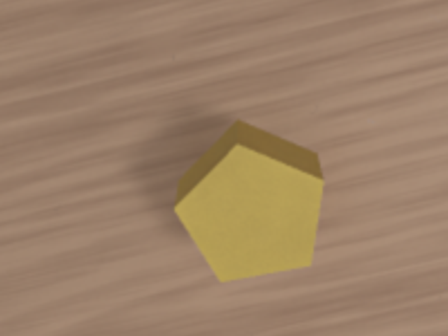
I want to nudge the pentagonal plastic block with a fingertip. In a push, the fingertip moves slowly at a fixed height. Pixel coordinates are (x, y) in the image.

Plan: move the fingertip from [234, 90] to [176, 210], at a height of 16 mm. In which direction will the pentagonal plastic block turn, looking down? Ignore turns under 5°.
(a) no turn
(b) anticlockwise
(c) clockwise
b
